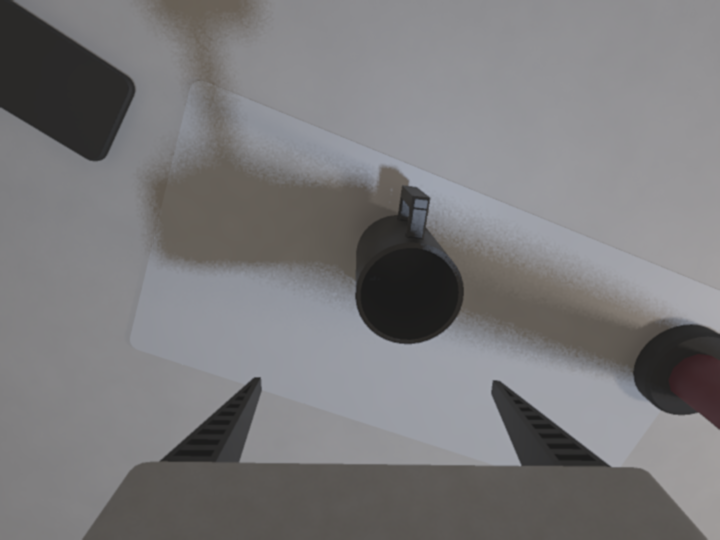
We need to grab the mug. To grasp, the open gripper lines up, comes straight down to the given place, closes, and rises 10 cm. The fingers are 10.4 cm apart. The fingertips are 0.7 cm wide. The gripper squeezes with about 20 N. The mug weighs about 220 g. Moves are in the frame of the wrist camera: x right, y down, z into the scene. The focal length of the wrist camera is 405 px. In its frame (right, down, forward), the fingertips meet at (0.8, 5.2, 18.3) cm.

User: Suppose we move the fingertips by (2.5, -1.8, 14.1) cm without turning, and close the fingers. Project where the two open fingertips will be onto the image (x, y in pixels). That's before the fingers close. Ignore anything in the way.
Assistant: (335, 311) and (465, 313)

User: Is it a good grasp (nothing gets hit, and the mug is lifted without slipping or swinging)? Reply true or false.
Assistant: false

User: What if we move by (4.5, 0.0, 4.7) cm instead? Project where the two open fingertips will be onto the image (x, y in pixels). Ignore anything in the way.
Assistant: (360, 360) and (543, 362)

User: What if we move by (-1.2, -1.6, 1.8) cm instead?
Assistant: (245, 341) and (455, 344)

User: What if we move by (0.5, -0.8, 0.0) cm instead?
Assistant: (272, 365) and (502, 368)

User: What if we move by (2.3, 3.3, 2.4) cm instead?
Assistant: (318, 435) and (521, 437)
